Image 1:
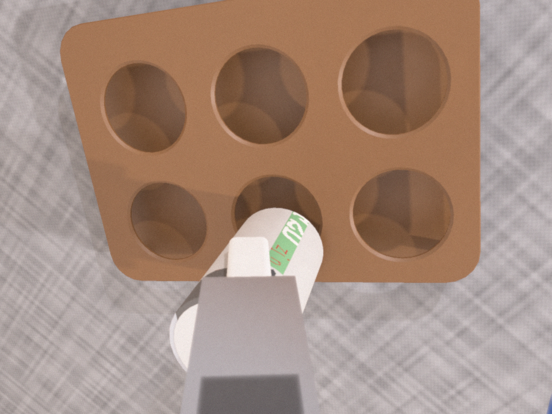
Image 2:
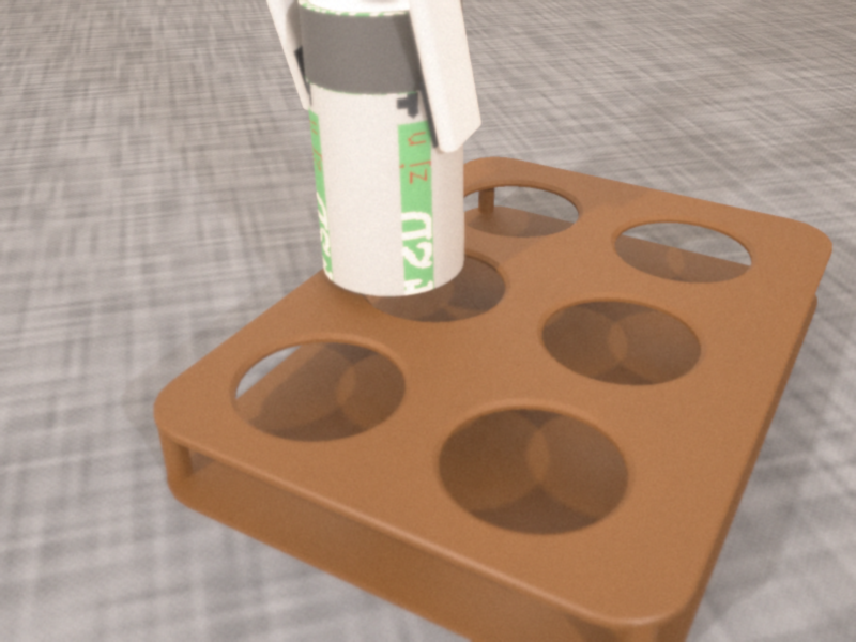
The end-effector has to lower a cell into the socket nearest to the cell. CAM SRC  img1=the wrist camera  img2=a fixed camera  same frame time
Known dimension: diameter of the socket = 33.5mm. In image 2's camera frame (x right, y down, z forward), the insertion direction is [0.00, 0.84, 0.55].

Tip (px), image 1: (280, 247)
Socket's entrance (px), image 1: (275, 219)
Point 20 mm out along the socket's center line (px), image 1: (260, 241)
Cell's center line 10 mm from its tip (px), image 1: (273, 260)
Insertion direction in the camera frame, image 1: [0.26, -0.35, 0.90]
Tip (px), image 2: (393, 262)
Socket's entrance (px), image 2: (434, 280)
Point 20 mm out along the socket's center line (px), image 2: (434, 203)
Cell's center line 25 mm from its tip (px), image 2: (388, 162)
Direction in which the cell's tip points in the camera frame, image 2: [0.02, 0.85, 0.53]
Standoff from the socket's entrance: 3 mm
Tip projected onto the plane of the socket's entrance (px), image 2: (394, 271)
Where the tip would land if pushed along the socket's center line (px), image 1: (281, 245)
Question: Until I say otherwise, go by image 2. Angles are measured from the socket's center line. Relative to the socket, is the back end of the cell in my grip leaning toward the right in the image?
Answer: No
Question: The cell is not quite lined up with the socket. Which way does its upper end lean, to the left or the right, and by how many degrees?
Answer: To the left, 2°
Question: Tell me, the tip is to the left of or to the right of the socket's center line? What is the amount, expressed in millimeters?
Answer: 9 mm left
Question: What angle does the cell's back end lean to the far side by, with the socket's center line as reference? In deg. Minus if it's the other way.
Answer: 1
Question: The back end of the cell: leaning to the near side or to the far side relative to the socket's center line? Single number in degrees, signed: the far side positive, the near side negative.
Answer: 1
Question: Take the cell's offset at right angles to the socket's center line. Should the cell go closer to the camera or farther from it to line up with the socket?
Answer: Closer
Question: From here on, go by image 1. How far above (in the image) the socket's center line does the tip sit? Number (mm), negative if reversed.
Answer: -10
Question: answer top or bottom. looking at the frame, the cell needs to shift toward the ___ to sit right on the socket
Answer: top
